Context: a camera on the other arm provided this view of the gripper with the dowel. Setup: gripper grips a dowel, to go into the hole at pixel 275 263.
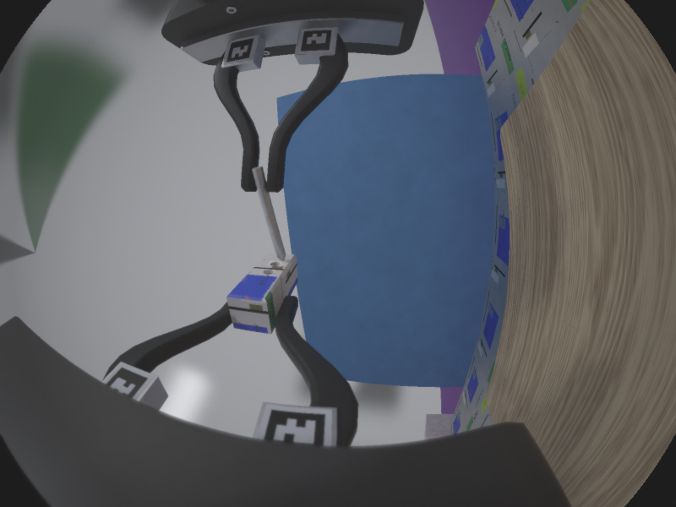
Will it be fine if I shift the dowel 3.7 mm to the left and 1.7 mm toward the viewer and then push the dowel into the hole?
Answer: No. Tilt the dowel's tail end 12 degrees to the right and 8 degrees away from the viewer, pivoting on its leading end. Then make that move, and push it straight in.
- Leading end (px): x=282, y=260
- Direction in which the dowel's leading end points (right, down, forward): [0.14, 0.84, 0.53]
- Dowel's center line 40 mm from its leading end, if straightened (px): x=279, y=174
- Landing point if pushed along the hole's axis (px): x=283, y=261
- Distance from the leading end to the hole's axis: 4.0 mm
